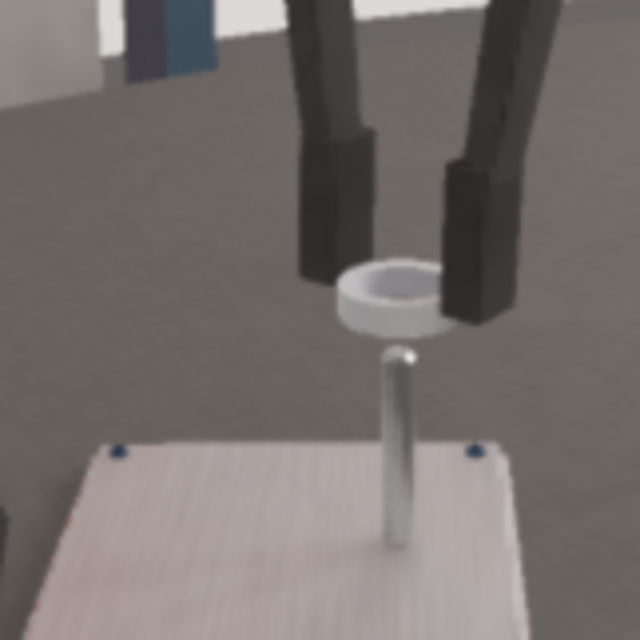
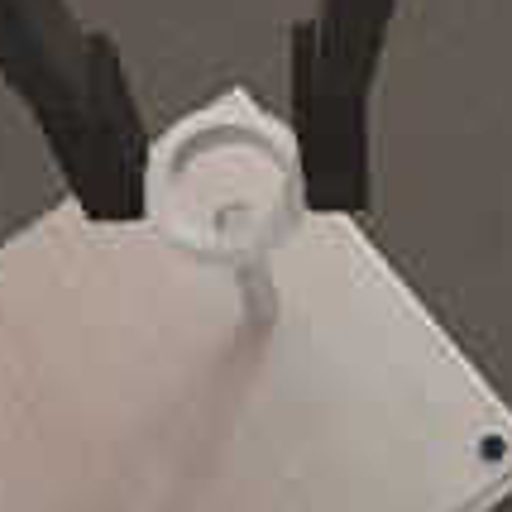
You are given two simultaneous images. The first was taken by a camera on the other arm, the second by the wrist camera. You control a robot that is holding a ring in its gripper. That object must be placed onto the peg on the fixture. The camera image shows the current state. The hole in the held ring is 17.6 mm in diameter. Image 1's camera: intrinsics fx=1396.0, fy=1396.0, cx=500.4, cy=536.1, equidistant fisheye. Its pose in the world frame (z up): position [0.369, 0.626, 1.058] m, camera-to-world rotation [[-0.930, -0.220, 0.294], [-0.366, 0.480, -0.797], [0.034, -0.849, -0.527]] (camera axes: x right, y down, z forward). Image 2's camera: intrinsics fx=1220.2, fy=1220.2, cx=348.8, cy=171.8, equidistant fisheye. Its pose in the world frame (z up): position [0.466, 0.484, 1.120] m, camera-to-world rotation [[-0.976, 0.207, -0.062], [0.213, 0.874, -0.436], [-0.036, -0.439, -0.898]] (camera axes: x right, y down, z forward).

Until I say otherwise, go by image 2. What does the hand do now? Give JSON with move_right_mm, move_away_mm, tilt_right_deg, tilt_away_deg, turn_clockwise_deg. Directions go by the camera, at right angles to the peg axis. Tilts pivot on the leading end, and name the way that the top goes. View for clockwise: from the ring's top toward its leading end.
{"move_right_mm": -0.3, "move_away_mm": -0.8, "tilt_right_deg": 0, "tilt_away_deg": 0, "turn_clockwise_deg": 0}

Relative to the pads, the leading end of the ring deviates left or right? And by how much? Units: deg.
0°
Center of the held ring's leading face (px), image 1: [401, 313]
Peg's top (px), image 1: [398, 351]
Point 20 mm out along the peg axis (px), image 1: [398, 253]
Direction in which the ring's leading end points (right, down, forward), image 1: [-0.04, 0.85, 0.52]
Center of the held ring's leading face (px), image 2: [230, 195]
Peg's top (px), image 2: [235, 220]
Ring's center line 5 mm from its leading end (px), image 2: [226, 180]
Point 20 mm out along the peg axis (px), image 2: [218, 163]
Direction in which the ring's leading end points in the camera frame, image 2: [0.04, 0.44, 0.90]
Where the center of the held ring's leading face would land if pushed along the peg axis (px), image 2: [236, 215]
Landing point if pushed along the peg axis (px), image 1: [401, 350]

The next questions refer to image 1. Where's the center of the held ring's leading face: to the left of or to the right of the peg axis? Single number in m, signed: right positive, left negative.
0.0006
